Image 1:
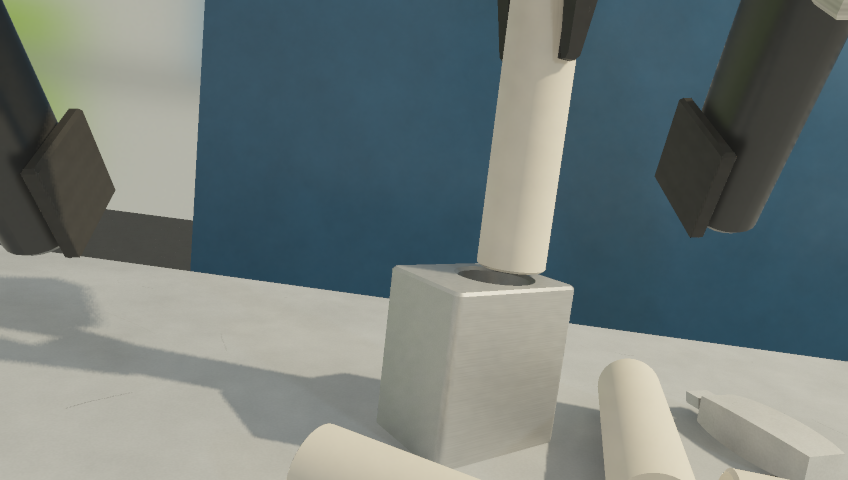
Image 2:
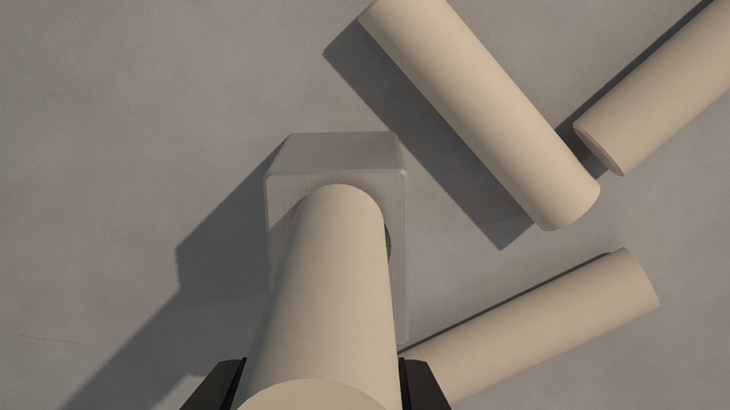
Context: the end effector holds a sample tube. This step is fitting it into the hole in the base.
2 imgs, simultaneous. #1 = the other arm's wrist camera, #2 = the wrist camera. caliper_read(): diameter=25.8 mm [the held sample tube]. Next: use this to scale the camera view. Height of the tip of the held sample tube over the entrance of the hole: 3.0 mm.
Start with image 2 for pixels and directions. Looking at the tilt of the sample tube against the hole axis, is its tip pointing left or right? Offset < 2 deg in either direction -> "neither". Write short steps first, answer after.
Tip at (338, 227)
50 mm back along its center line: (330, 302)
If it were straight, that would be at (329, 302)
The difference has a component of 0.5 px right
At about 4.76 px/mm, that's 0.5 / 4.76 = 0.1 mm
Its back end leans asin(0.1 / 50) = 0° that way
=> neither

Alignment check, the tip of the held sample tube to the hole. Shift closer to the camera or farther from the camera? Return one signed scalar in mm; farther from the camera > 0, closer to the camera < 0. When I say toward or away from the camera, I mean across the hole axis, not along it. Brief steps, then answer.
Image 2: tip at (338, 227), hole at (338, 247)
Image 1: tip at (510, 267), hole at (494, 275)
Let g be the gap along the axis, d the offset away from image 2's camera, and s the offset to the right in image 2
s ≈ -0.7 mm
In image 2 it looks -5.8 mm out along the axis: 0.35 g + 0.94 d + 0.01 s = -5.8
In image 1 it looks 3.8 mm out along the axis: 0.98 g - 0.11 d - 0.16 s = 3.8
Solving: g = 2.9 mm, d = -7.3 mm
=> 7.3

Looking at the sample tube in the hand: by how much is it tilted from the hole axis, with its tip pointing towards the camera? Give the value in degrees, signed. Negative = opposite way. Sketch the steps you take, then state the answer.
If it were straight, the sample tube would be seen about 19° from end-on
It's seen about 19° from end-on
Its back end leans 19 - 19 = 0°
=> 0
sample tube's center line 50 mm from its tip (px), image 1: (528, 134)
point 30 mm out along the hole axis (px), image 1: (505, 195)
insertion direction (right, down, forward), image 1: [-0.11, 0.98, 0.15]
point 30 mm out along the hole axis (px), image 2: (334, 289)
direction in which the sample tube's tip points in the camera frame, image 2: [0.00, -0.29, 0.96]
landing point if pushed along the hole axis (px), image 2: (338, 223)
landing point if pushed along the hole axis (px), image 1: (509, 274)
